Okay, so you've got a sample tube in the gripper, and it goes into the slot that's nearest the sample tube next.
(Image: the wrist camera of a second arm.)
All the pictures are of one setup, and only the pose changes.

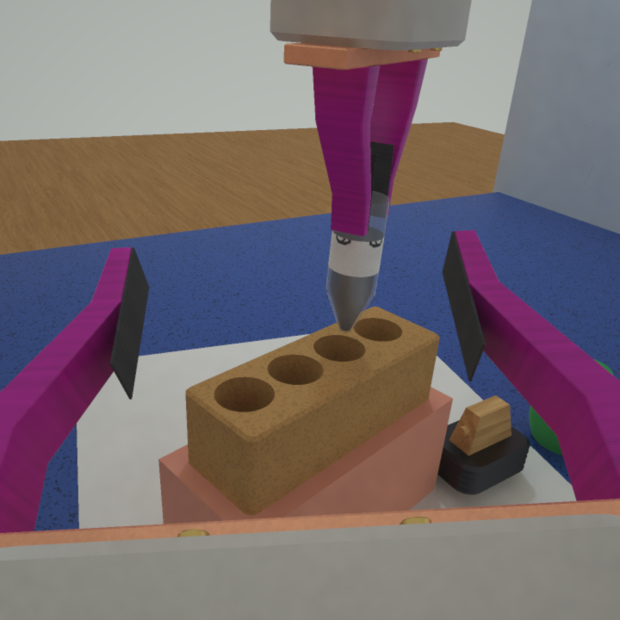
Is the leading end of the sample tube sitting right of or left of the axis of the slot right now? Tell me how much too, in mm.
Right, 1.9 mm

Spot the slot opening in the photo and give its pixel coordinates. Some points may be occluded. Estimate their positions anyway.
(339, 347)

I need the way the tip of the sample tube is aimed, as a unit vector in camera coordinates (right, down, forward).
[-0.09, 0.89, 0.45]

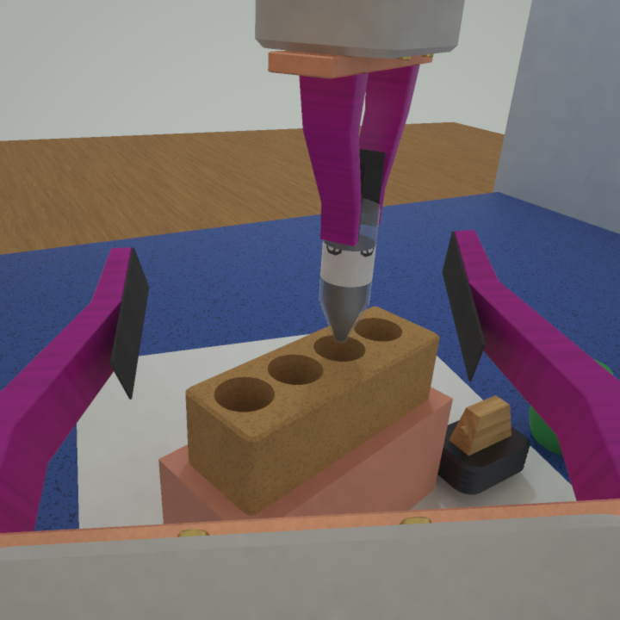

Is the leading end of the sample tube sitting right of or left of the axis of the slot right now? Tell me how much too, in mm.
0.0 mm

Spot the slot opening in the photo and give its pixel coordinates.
(339, 347)

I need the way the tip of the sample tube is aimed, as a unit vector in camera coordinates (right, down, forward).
[-0.06, 0.89, 0.45]
